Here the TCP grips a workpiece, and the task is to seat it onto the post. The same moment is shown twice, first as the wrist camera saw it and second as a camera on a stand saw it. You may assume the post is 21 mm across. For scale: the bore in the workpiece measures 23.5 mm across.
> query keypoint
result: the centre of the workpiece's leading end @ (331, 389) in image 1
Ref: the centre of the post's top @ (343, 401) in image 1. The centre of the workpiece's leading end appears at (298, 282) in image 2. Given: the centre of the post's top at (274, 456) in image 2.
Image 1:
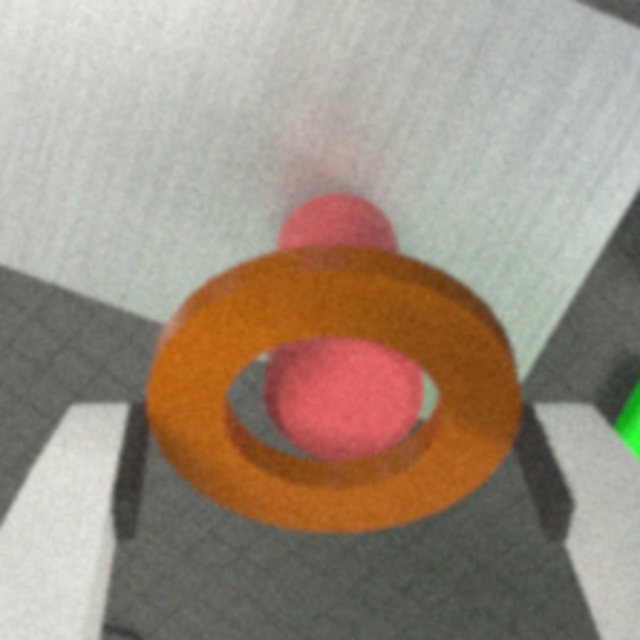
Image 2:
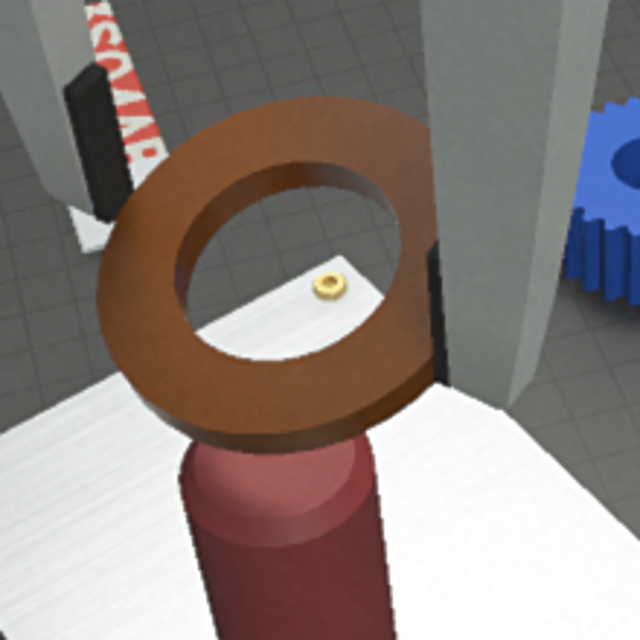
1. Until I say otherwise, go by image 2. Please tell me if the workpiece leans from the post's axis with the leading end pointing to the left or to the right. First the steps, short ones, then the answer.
Leading end at (298, 282)
10 mm back along its center line: (270, 226)
If it were straight, that would be at (286, 207)
The difference has a component of 19.0 px to the left
At about 10.28 px/mm, that's 19.0 / 10.28 = 1.8 mm
Its back end leans asin(1.8 / 10) = 10° that way, so its leading end points to the right
So: right

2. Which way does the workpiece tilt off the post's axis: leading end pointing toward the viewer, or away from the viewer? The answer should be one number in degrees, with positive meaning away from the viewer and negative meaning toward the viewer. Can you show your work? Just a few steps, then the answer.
If it were straight, the workpiece would be seen about 47° from end-on
It's seen about 37° from end-on
Its back end leans 47 - 37 = 10° toward the viewer, so its leading end points away from the viewer
So: 10

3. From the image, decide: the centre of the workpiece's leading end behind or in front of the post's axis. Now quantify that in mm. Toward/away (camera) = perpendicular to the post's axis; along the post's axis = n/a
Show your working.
Image 2: leading end at (298, 282), post at (274, 456)
Image 1: leading end at (331, 389), post at (343, 401)
Let g be the gap along the axis, d the offset away from image 2's camera, and s the offset to the right in image 2
s ≈ 5.5 mm
In image 2 it looks 17.0 mm out along the axis: 0.67 g + 0.74 d - 0.02 s = 17.0
In image 1 it looks -1.3 mm out along the axis: 0.5 g - 0.68 d - 0.54 s = -1.3
Solving: g = 15.6 mm, d = 9.0 mm
So: behind, 9.0 mm
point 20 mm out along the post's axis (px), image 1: (348, 490)
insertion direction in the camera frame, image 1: [0.05, -0.51, 0.86]
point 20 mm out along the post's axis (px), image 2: (248, 320)
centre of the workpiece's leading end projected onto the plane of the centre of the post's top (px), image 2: (314, 386)
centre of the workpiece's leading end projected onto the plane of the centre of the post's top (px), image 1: (329, 328)
